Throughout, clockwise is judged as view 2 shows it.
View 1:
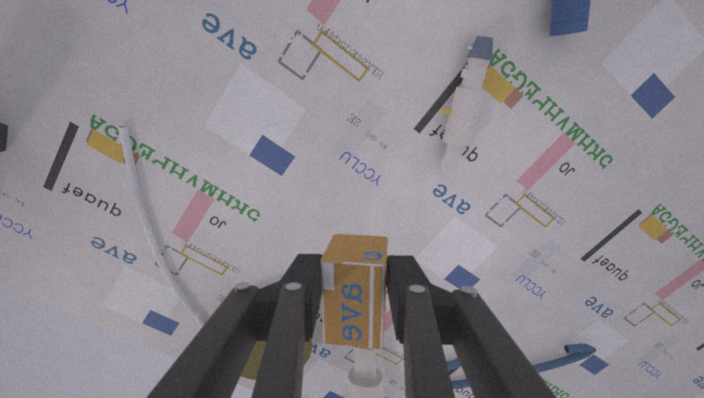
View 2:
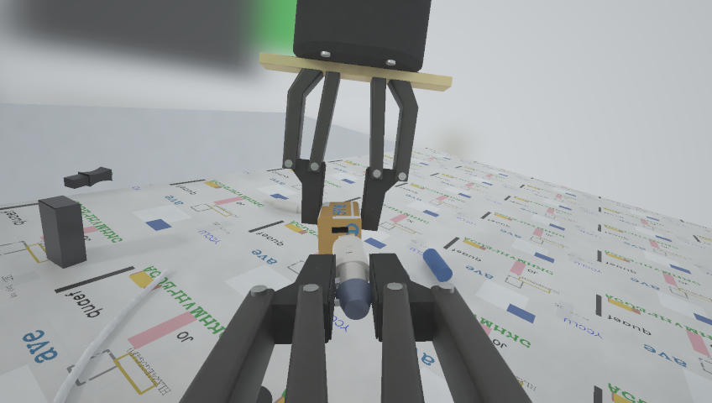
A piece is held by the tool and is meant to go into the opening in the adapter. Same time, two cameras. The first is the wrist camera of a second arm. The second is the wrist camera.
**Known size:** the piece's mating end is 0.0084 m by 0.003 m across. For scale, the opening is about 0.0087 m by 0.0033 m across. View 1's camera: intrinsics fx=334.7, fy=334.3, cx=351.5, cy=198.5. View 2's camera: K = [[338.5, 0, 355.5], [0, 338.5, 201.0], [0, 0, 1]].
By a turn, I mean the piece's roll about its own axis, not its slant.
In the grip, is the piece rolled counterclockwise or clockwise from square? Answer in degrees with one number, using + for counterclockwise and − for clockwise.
+6
